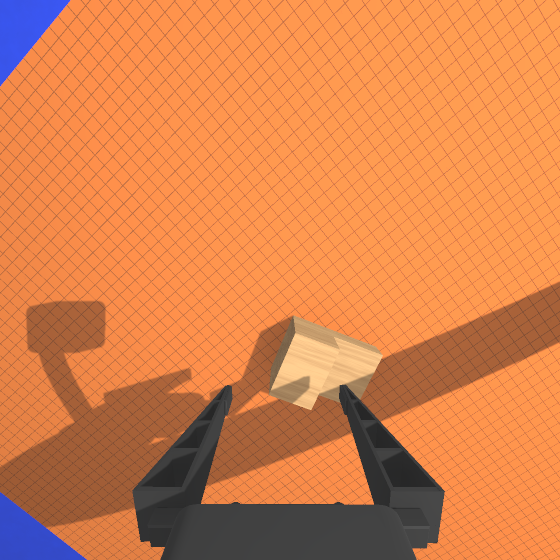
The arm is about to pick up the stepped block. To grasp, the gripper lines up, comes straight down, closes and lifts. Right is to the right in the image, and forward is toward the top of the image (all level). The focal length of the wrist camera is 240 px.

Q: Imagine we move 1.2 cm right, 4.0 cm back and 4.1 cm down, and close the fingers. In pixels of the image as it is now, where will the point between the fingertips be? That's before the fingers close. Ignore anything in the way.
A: [299, 402]

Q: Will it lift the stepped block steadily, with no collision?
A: No.
